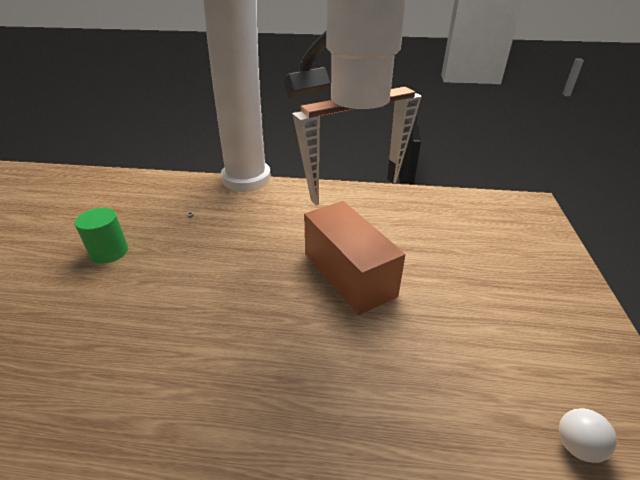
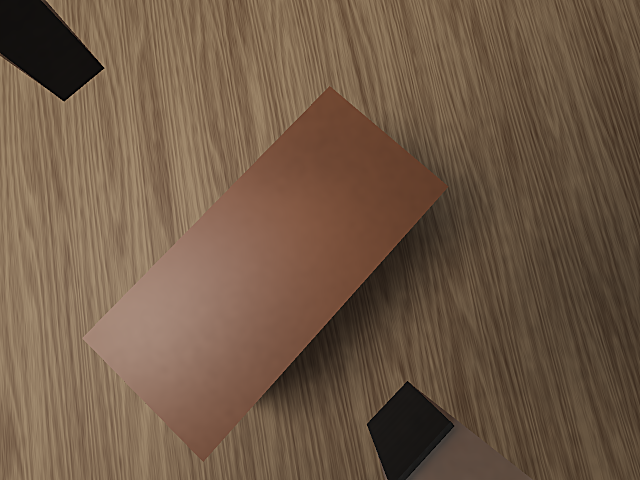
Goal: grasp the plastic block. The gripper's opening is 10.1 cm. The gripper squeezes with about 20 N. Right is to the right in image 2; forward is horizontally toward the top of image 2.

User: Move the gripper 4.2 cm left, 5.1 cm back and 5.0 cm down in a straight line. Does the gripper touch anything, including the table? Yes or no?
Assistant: No
